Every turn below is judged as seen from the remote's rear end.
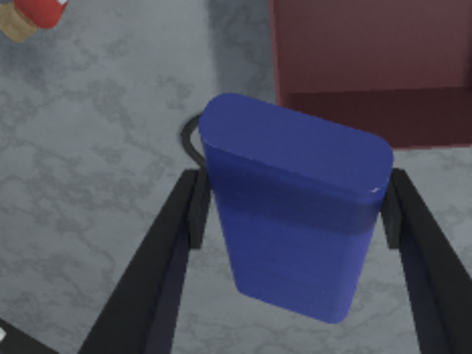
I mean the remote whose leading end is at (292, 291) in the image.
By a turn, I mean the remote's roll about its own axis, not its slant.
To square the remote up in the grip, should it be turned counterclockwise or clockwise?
counterclockwise
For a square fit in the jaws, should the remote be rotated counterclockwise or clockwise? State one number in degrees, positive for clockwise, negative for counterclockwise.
-20
